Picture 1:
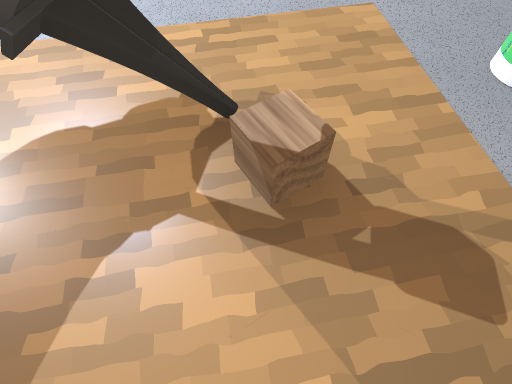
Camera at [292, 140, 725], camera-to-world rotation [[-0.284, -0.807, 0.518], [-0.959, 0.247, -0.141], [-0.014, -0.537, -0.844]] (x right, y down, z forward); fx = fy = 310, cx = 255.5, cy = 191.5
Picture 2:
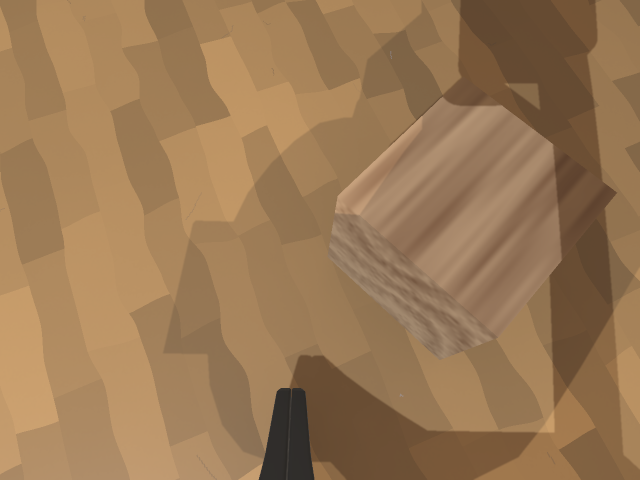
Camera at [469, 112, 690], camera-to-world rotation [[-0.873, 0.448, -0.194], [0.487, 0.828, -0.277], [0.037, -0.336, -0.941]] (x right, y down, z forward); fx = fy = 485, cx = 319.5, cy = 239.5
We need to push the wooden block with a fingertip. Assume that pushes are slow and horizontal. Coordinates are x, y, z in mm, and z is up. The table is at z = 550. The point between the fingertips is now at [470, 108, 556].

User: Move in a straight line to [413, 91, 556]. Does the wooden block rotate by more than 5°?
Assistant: No.
